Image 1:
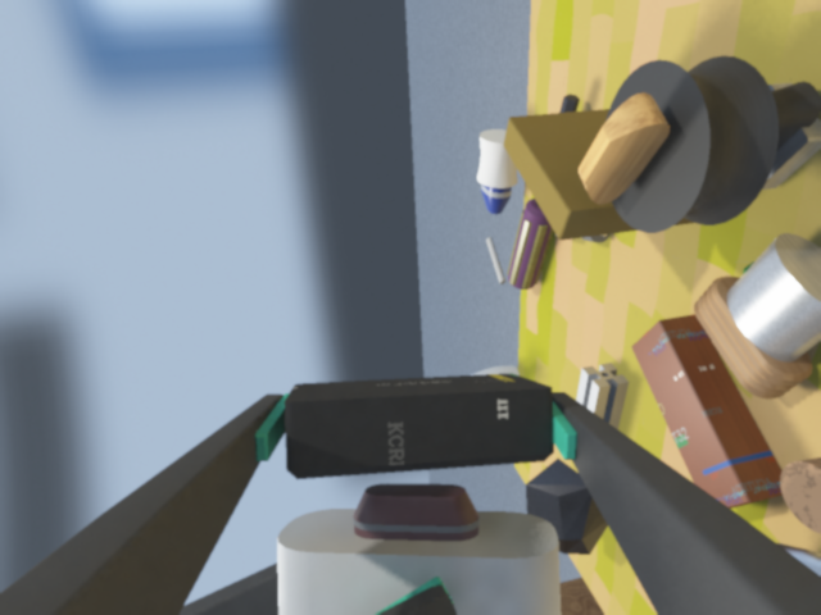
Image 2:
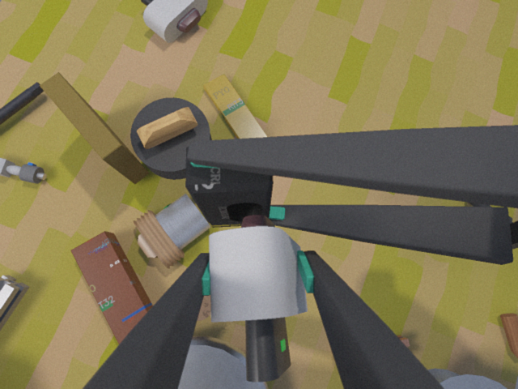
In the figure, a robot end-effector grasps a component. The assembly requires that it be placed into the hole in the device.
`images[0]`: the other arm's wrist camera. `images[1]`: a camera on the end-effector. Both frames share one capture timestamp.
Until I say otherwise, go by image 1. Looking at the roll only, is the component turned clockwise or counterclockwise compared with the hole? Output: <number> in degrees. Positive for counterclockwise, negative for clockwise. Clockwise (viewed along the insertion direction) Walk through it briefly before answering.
Across its tip, its midline runs from [365, 489] to [465, 490]
Matched to the hole, that would run from [364, 493] to [463, 486]
So it's rolled about 15° counterclockwise
Final answer: 15
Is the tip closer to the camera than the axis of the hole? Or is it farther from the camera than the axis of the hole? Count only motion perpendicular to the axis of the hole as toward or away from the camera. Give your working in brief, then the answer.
Image 1: tip at [414, 489], hole at [428, 458]
Image 2: tip at [259, 221], hole at [245, 213]
Let g be the gap along the axis, d the offset away from image 1's camera, and s the offset to the right in image 1
s ≈ -3.2 mm
In image 1 it looks 6.3 mm out along the axis: 0.96 g - 0.27 d = 6.3
In image 2 it looks 5.5 mm across the axis (right is positive): -0.99 d + 0.17 s = 5.5
Solving: g = 4.8 mm, d = -6.1 mm
Final answer: closer
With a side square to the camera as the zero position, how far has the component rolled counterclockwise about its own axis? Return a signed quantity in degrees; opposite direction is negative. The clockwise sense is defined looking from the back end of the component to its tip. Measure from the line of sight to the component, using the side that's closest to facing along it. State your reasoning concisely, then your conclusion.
Across its tip, its midline runs from [365, 489] to [465, 490]
Square to the camera, that would run from [364, 491] to [464, 488]
So it's rolled about 8° counterclockwise
Final answer: 8
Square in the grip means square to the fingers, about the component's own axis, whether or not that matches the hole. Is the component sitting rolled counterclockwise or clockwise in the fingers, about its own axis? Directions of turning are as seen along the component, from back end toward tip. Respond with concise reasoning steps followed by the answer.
Across its tip, its midline runs from [365, 489] to [465, 490]
Square in the fingers, that would run from [364, 493] to [463, 486]
So it's rolled about 15° counterclockwise
Final answer: counterclockwise
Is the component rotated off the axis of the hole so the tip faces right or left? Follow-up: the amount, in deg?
0°
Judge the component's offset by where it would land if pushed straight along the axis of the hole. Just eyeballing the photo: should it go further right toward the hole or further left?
It should go further right.
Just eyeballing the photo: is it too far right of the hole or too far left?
It's too far left.
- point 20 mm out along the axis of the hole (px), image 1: [431, 548]
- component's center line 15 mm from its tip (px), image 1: [416, 561]
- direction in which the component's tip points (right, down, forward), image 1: [-0.03, -1.00, 0.03]
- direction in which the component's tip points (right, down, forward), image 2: [-0.07, -0.95, 0.31]
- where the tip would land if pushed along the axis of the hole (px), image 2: [258, 209]
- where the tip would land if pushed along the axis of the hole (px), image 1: [414, 467]
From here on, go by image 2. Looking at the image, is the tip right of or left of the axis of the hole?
right
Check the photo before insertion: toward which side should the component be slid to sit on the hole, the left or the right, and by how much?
The left, 5.6 mm
